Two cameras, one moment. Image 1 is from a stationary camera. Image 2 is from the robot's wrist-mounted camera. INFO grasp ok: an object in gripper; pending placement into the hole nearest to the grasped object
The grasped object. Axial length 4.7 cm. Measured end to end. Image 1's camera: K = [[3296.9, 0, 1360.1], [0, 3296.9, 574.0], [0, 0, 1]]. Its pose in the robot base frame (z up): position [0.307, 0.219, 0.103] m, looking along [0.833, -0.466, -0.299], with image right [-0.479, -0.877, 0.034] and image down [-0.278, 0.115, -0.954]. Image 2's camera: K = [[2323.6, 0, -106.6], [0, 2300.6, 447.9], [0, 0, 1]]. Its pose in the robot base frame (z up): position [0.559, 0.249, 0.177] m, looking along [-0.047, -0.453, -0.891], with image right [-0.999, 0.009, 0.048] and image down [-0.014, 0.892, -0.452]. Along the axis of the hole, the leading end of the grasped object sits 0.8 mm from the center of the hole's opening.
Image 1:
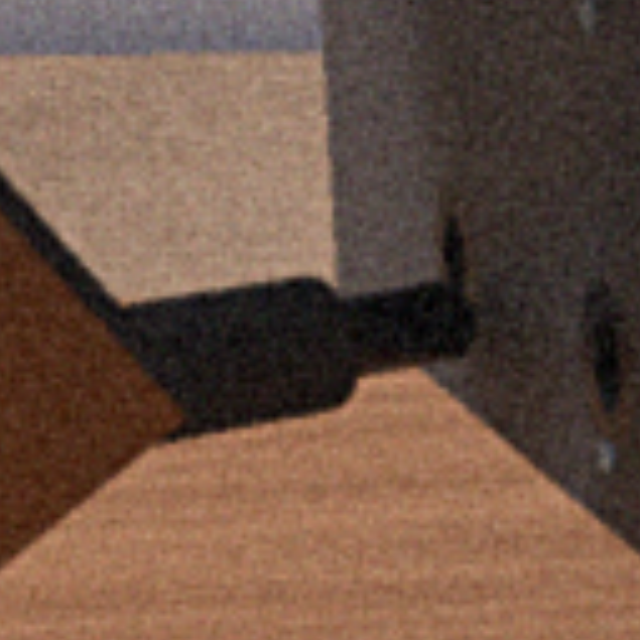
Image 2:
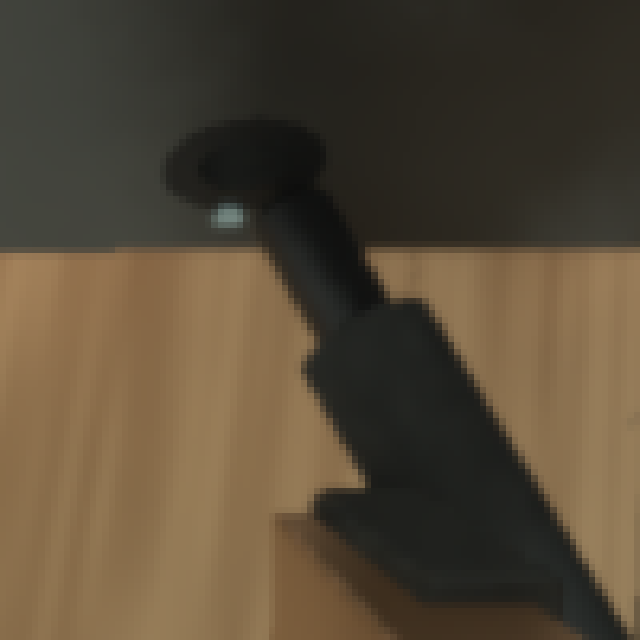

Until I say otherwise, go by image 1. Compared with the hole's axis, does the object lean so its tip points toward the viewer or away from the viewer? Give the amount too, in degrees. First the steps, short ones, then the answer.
If it were straight, the object would be seen about 76° from end-on
It's seen about 55° from end-on
Its rear end leans 76 - 55 = 21° toward the viewer, so its tip points away from the viewer
Answer: Away, 21 deg

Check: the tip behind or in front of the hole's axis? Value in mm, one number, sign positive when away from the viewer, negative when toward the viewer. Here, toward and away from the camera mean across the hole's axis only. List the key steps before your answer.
Image 1: tip at [458, 317], hole at [455, 257]
Image 2: tip at [285, 205], hole at [244, 165]
Let g be the gap along the axis, d the offset away from image 1's camera, and s the offset downward in image 1
s ≈ 4.1 mm
In image 1 it looks 0.2 mm out along the axis: 0.97 g + 0.25 d = 0.2
In image 2 it looks 2.3 mm across the axis (right is positive): -1.0 d - 0.02 s = 2.3
Solving: g = 0.8 mm, d = -2.4 mm
Answer: -2.4

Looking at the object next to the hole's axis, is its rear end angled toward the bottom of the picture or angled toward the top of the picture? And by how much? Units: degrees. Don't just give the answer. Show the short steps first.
Tip at [458, 317]
10 mm back along its center line: [331, 340]
If it were straight, that would be at [308, 330]
The difference has a component of 11.7 px toward the bottom of the picture
At about 15.25 px/mm, that's 11.7 / 15.25 = 0.8 mm
Its rear end leans asin(0.8 / 10) = 5° that way, so its tip points toward the top of the picture
Answer: Down, 5 deg
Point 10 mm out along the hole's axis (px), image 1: [306, 268]
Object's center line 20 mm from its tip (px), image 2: [434, 457]
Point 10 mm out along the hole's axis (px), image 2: [260, 299]
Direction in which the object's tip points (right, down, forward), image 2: [-0.39, -0.83, 0.40]
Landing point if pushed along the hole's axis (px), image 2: [284, 194]
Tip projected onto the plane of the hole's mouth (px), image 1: [471, 316]
